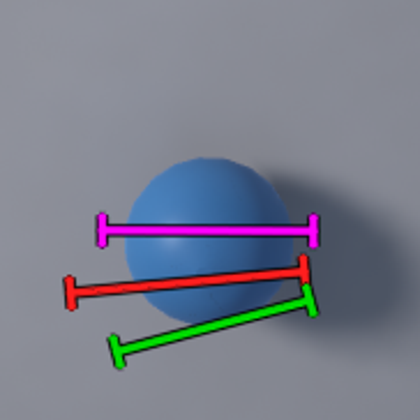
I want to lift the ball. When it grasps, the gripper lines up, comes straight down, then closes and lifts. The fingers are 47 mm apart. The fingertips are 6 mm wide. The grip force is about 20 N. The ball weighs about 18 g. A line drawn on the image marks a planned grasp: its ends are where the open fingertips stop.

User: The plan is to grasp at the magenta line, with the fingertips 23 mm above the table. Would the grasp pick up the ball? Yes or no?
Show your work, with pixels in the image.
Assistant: Open fingertips: (102, 230) and (313, 231)
Way in: clear.
The fingers overlap it by 15 mm from their tips.
Width at the pads: 36 mm
Once gripped, the pads press on it about 10° from head-on.
Weight: about 18 g
Center of mass: (209, 241), 4 mm horizontally from the middle of where it's gripped
The pads can hold that.
Answer: Yes
